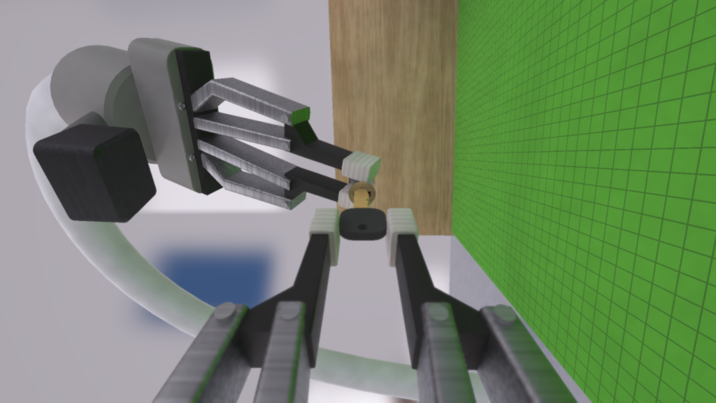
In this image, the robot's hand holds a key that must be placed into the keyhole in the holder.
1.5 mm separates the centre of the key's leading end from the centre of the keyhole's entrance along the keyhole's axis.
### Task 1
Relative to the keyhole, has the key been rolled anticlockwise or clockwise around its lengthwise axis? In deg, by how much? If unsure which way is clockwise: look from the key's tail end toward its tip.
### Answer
0°
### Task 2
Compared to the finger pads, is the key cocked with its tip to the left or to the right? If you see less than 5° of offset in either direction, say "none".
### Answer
none
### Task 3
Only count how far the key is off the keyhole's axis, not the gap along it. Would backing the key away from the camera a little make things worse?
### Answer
No
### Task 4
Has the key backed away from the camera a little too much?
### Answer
No
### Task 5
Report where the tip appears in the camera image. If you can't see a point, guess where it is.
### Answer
[362, 191]
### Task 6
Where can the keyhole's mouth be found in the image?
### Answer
[362, 194]
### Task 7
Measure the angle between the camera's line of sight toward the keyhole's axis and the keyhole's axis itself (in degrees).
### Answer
27
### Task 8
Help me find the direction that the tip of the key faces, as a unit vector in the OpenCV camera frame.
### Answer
[0.01, -0.47, 0.88]
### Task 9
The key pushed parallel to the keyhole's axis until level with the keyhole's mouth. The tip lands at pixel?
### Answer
[362, 189]
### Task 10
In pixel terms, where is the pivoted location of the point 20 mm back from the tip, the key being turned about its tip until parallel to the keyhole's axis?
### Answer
[362, 211]
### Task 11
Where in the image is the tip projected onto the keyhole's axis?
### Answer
[362, 195]
